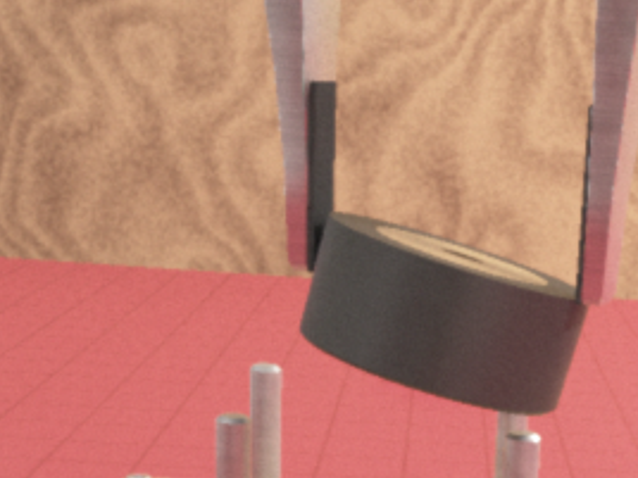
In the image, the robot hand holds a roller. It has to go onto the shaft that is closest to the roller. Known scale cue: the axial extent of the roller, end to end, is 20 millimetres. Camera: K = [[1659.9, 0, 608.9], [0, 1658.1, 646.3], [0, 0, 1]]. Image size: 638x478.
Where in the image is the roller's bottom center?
[428, 371]
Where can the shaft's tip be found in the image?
[522, 432]
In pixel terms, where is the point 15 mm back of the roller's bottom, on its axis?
[454, 283]
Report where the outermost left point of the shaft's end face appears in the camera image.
[509, 432]
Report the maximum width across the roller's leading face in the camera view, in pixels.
270 px
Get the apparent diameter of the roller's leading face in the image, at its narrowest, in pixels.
43 px
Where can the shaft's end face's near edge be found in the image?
[523, 435]
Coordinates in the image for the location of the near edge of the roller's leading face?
[424, 394]
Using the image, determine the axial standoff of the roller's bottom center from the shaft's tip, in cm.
1.01 cm
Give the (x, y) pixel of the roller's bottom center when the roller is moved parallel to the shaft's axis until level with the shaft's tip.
[426, 431]
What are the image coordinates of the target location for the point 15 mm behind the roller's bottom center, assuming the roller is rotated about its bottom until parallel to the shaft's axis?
[432, 279]
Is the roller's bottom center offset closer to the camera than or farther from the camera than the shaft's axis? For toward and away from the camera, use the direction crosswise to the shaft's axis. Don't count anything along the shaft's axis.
closer
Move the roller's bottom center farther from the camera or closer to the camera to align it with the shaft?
farther
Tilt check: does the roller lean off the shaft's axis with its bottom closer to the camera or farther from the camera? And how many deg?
closer, 1°
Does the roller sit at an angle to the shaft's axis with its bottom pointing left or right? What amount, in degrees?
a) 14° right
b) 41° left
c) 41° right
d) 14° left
d
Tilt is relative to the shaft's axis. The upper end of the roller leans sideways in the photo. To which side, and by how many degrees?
Right, 14°
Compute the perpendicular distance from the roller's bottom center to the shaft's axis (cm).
1.67 cm
